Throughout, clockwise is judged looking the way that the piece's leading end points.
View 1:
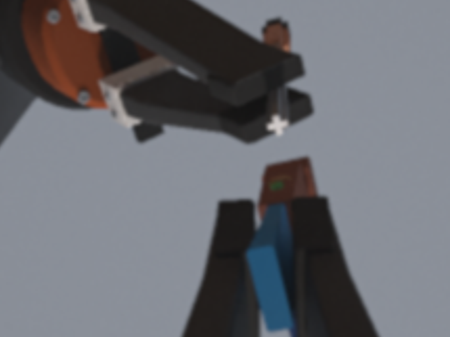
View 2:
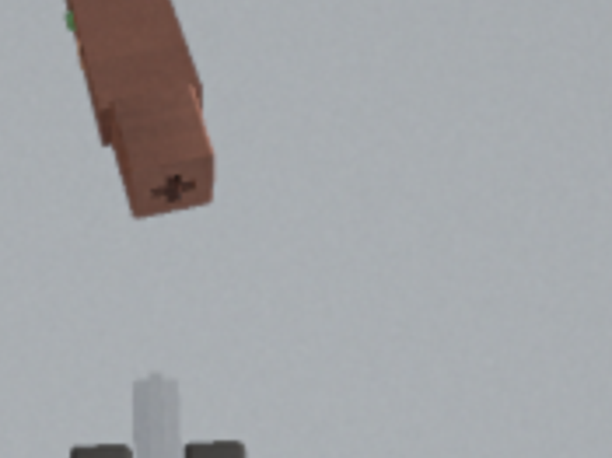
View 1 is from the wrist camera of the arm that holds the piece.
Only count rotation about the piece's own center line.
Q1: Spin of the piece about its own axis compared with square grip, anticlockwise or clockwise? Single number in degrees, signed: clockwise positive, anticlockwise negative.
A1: -11.0
